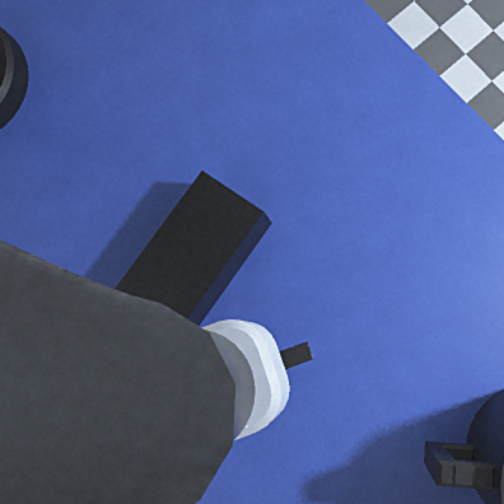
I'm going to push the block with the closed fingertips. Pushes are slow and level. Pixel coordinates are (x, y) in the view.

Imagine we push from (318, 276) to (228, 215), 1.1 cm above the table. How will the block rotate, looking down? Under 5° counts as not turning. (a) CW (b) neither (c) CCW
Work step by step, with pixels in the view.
In the view, it goes mostly left.
The center of mass is at (195, 257).
The push's line passes above the center of mass.
Pushing left, above the center of mass, turns it counterclockwise.
Answer: c
